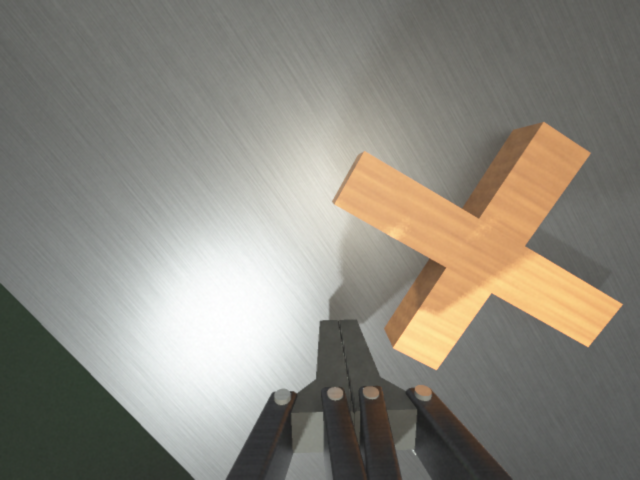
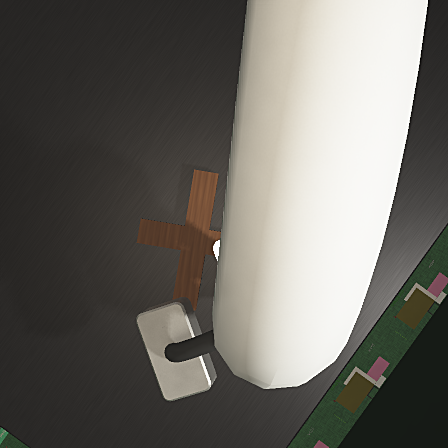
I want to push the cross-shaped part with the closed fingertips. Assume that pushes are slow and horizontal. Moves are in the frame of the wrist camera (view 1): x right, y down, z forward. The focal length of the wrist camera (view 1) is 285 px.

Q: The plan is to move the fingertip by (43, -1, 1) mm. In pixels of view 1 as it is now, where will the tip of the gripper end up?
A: (429, 330)

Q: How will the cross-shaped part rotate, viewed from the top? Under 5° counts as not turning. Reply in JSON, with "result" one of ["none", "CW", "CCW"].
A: {"result": "CCW"}

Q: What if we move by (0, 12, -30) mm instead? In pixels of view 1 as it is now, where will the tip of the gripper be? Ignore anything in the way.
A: (343, 394)

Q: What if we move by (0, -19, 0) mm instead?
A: (338, 291)
